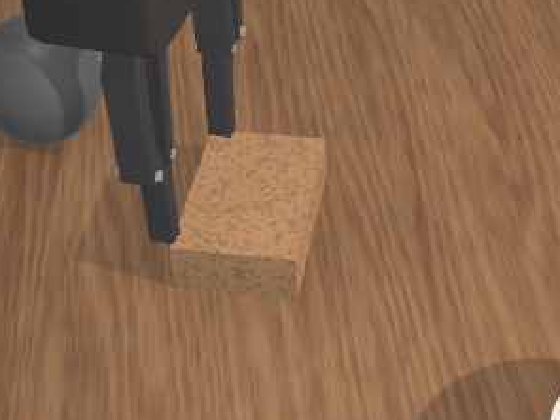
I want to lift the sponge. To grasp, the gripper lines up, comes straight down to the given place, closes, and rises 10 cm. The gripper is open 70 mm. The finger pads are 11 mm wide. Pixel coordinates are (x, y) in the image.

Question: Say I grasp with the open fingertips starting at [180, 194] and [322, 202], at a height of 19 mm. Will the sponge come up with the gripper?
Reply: Yes.
